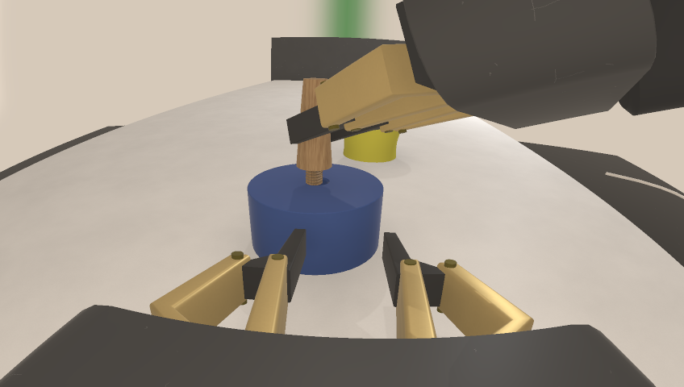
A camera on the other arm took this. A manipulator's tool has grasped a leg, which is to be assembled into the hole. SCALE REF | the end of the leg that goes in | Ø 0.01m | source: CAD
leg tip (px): [314, 182]
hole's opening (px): [318, 181]
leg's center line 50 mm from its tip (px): [315, 94]
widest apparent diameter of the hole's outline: 20 px
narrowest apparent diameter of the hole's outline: 7 px
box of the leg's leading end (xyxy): [305, 179, 322, 185]
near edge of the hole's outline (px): [318, 184]
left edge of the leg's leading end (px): [305, 182]
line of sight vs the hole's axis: 69.2°
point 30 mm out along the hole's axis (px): [318, 130]
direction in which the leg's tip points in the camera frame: [-0.03, 0.92, 0.39]
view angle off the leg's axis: 69.0°
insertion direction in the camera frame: [-0.03, 0.92, 0.39]

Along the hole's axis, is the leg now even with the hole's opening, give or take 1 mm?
yes
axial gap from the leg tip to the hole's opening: 0 mm
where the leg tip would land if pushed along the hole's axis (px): [314, 183]

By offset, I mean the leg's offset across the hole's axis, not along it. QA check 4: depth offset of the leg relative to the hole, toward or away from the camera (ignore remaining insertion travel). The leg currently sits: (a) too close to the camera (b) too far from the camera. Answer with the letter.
a
